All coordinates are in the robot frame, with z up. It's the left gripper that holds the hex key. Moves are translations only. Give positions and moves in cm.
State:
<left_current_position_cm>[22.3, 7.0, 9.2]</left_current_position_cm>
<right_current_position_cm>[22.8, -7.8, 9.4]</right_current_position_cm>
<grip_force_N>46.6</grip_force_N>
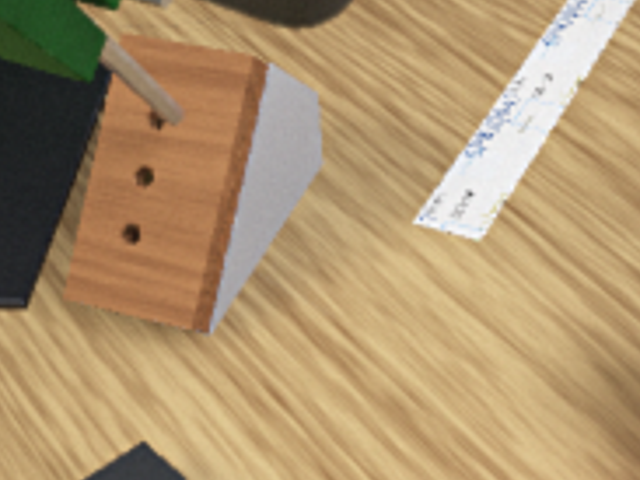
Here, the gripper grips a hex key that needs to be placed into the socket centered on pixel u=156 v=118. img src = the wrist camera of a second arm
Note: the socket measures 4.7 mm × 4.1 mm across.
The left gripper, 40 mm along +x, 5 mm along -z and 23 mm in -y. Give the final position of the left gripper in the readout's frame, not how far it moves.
[26.3, 4.7, 8.7]
